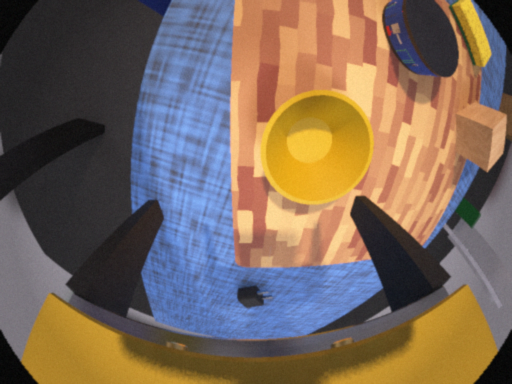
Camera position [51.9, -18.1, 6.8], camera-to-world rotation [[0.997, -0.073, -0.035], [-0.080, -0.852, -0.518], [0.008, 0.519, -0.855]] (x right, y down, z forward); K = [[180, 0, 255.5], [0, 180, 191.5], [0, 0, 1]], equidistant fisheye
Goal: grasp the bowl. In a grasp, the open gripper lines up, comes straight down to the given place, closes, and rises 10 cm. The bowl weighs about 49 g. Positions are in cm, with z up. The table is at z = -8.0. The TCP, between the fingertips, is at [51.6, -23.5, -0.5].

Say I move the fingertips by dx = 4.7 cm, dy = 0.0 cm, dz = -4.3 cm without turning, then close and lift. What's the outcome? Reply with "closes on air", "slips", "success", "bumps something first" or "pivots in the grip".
success
